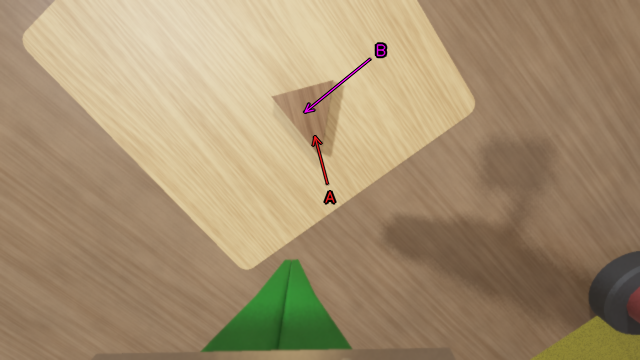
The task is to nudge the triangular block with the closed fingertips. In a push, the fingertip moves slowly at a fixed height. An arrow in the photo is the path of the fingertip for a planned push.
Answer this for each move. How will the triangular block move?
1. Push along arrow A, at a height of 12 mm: It slides along with almost no turn.
